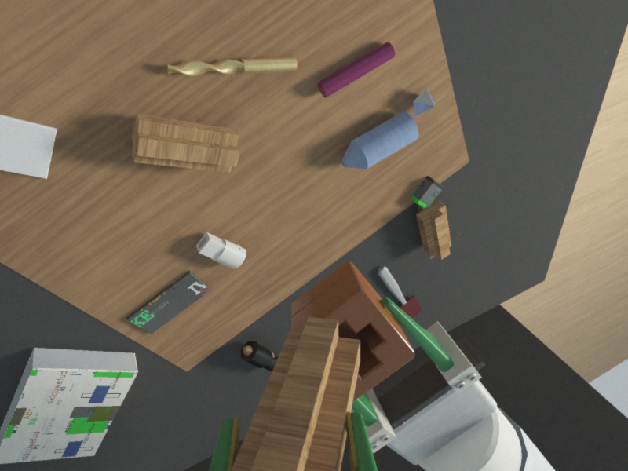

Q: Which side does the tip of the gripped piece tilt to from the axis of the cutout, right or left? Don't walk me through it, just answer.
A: Right
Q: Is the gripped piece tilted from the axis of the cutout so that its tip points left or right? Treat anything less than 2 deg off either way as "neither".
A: Right
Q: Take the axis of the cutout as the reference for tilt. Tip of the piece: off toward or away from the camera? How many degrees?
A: Toward, 12°
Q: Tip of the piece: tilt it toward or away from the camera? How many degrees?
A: Away, 12°
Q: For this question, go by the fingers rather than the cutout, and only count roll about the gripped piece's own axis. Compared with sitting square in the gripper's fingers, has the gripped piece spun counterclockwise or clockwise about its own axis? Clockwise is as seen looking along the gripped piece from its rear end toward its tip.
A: Counterclockwise
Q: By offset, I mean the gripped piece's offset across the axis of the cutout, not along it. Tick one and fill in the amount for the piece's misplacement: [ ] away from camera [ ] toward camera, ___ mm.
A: Toward camera, 22 mm
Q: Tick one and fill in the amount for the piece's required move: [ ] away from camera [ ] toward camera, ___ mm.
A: Away from camera, 22 mm
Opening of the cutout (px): [353, 350]
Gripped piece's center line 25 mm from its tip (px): [310, 395]
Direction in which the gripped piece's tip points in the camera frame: [0.22, -0.46, 0.86]
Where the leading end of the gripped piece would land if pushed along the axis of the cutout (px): [320, 313]
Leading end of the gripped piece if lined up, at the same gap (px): [363, 387]
